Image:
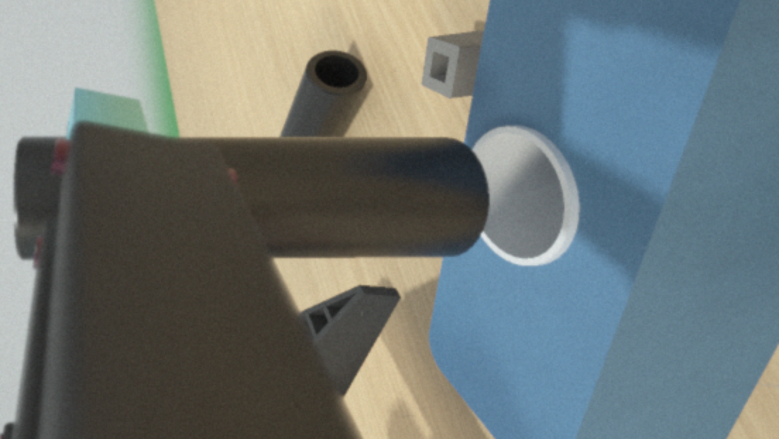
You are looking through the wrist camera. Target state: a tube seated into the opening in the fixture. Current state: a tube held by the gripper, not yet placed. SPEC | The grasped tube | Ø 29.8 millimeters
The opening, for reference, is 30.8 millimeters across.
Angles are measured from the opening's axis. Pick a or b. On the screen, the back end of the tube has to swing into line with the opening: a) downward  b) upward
a
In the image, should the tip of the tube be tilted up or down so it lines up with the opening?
up
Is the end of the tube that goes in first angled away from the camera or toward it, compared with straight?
away
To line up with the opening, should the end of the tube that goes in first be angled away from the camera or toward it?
toward
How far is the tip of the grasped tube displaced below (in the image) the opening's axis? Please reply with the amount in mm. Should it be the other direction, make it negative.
-2
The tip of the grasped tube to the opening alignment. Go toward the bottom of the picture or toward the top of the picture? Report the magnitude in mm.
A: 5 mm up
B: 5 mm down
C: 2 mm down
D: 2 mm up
C
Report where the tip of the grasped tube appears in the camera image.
(442,197)
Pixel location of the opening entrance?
(511,195)
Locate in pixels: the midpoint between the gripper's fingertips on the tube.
(86,187)
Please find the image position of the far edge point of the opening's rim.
(470,200)
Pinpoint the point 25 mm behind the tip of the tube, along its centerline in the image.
(344,197)
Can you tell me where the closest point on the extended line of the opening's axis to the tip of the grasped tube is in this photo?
(447,202)
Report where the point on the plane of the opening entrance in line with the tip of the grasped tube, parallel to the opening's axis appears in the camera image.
(504,189)
